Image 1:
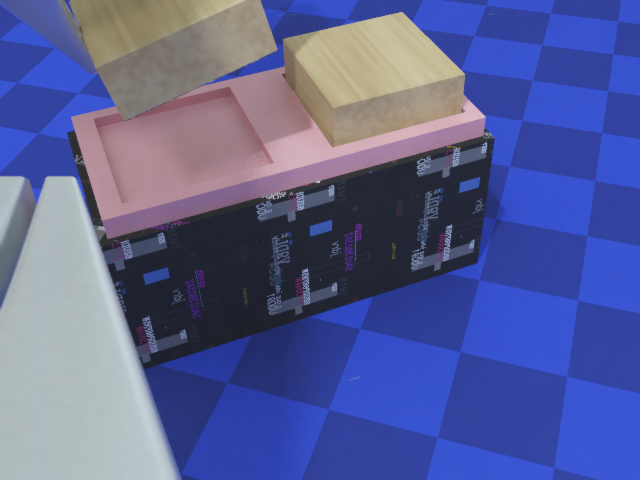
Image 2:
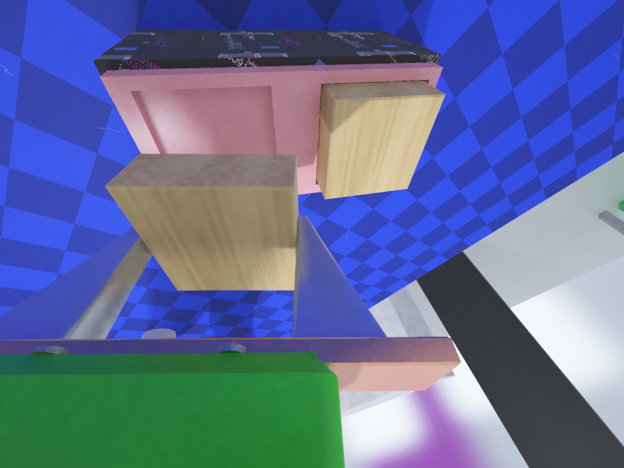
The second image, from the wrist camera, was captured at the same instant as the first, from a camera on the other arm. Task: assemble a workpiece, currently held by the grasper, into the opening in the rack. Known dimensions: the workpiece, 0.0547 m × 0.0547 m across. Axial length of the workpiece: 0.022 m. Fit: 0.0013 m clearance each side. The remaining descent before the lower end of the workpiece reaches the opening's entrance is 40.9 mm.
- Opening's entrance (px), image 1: [180, 140]
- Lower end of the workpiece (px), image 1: [181, 52]
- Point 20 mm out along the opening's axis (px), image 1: [172, 96]
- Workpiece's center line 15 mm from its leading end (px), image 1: [164, 14]
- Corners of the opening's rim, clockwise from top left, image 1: [93, 118], [229, 86], [274, 162], [121, 203]
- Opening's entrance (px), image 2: [221, 150]
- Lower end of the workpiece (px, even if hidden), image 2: [235, 212]
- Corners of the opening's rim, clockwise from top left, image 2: [130, 91], [271, 85], [279, 188], [182, 200]
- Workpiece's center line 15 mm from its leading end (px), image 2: [227, 237]
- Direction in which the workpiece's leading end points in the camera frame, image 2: [-0.01, -0.70, 0.71]
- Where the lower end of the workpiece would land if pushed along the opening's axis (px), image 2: [233, 162]
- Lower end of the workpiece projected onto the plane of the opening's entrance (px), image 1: [197, 147]
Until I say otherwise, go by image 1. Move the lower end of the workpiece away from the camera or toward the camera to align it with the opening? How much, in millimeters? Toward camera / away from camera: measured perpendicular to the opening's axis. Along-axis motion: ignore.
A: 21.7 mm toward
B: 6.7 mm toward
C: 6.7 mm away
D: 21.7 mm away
C
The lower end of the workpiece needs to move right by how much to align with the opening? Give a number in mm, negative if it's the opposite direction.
-6.0
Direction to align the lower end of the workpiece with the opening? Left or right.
Left
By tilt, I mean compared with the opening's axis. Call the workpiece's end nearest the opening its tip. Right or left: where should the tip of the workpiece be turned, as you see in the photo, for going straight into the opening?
left
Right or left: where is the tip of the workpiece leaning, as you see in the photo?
right
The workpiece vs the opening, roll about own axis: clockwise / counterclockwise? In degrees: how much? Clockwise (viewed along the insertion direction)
1° counterclockwise
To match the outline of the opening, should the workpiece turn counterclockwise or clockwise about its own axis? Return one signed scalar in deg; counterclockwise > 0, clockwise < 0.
-1
